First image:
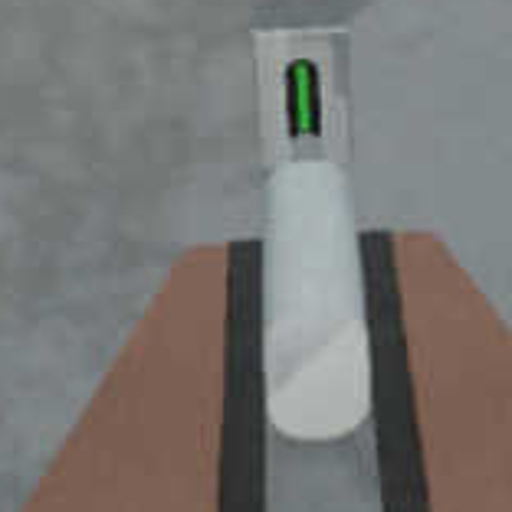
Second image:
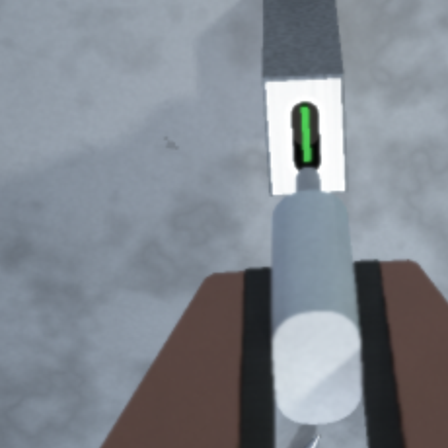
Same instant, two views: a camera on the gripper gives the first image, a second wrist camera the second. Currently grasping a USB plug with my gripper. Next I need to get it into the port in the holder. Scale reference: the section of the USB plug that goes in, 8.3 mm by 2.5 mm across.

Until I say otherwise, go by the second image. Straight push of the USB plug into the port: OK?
Yes. It's lined up and straight, so push it straight in.
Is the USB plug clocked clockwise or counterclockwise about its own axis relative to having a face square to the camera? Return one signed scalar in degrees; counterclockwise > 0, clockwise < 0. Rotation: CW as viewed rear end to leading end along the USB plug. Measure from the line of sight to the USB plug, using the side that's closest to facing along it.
0.0
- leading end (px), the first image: [307, 175]
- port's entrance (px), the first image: [303, 102]
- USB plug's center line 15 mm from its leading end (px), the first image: [312, 273]
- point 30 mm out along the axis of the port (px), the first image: [313, 281]
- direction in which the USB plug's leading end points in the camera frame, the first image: [-0.15, -0.41, 0.90]
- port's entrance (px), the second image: [306, 137]
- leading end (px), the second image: [309, 203]
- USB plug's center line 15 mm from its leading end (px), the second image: [313, 284]
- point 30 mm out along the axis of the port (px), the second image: [313, 289]
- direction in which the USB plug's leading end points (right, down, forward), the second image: [-0.15, -0.41, 0.90]
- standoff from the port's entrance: 14 mm
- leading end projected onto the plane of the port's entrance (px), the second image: [306, 139]
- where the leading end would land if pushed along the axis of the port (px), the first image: [303, 100]
